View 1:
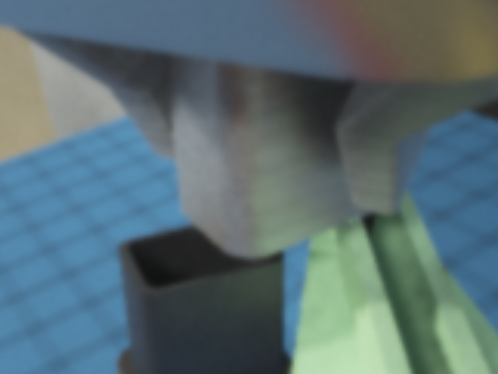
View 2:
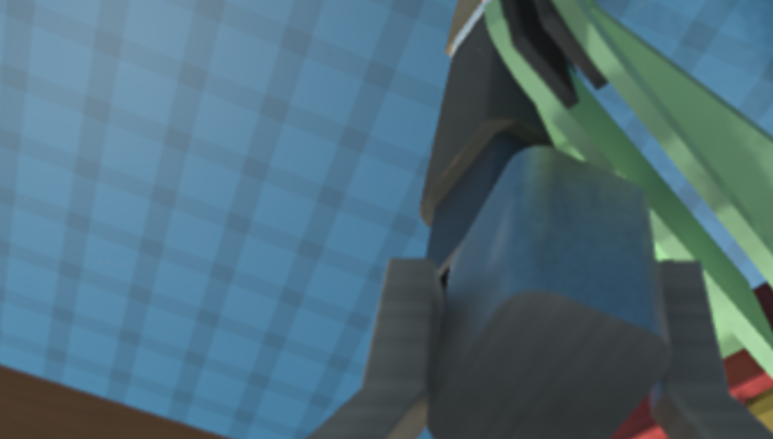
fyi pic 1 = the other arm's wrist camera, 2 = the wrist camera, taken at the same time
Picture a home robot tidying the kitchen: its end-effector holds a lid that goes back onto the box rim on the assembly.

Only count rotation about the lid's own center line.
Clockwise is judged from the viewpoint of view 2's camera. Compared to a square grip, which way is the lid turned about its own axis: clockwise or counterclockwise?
Clockwise
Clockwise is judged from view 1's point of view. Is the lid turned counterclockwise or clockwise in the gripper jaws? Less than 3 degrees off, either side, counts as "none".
Clockwise
